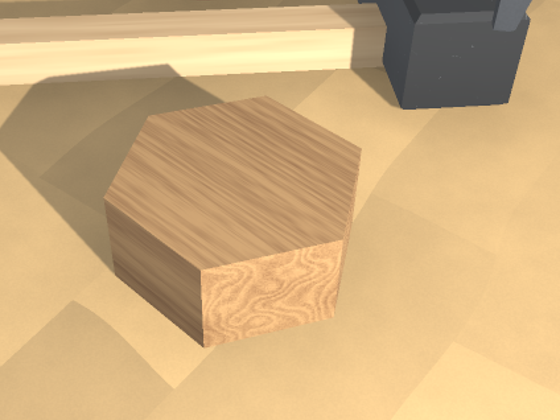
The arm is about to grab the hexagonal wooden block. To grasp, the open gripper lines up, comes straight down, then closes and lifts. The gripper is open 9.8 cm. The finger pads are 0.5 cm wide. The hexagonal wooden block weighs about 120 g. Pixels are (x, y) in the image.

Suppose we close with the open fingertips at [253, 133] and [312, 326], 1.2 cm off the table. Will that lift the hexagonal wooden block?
Yes.
